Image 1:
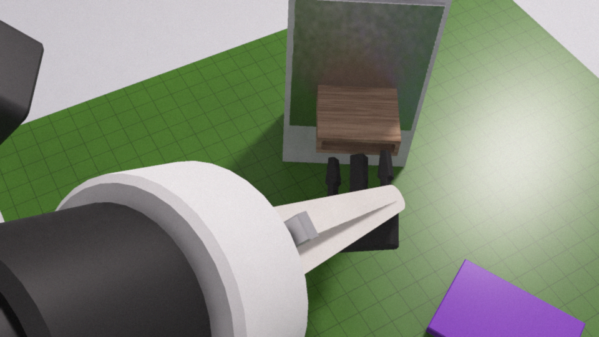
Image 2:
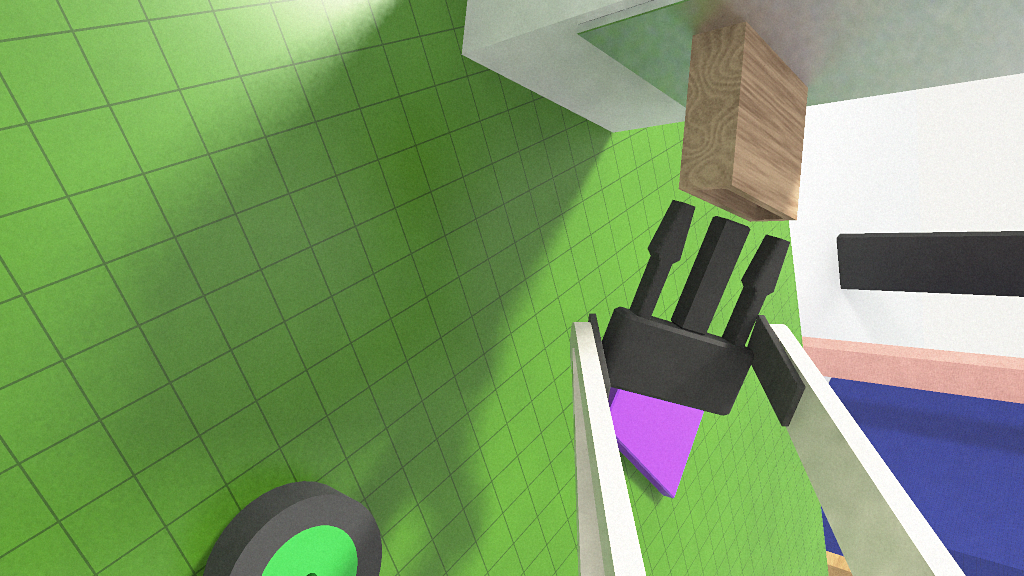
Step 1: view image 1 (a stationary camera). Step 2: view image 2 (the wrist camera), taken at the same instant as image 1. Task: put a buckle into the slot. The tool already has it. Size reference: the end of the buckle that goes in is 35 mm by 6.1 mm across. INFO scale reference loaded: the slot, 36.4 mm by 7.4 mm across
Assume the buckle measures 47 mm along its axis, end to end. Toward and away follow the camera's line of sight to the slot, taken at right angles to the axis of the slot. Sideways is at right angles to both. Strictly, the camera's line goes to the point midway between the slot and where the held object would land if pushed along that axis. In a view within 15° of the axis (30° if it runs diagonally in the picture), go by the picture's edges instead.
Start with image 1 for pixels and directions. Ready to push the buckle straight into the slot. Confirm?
No. Swing the buckle's rear end 3° to the right and 18° nearer to the camera, pivoting on its leading end. Twist it 31° clockwise, as seen from its rear end. Shift the buckle 2.5 mm nearer to the camera. Then push it straight in.
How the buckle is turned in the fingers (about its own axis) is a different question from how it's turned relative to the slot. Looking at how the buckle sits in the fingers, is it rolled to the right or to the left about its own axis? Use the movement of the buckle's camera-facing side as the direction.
right
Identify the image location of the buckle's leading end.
[359, 155]
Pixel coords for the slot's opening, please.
[357, 146]
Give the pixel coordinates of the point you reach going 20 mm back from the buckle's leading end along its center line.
[358, 194]
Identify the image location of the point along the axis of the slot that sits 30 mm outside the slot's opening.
[359, 197]
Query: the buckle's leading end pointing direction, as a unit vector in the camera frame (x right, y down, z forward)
[0.04, -0.95, 0.30]
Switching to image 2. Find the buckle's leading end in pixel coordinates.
[732, 221]
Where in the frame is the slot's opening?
[742, 205]
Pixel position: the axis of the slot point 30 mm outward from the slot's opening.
[731, 330]
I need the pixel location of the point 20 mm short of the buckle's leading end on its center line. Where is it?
[700, 297]
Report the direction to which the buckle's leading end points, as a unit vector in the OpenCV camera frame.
[0.33, -0.93, -0.18]
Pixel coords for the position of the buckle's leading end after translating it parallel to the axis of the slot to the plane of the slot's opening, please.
[733, 207]
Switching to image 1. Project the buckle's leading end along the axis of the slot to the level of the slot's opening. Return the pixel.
[359, 150]
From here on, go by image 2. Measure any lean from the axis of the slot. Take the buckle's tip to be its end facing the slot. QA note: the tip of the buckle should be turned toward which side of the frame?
Left
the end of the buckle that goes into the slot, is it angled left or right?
right
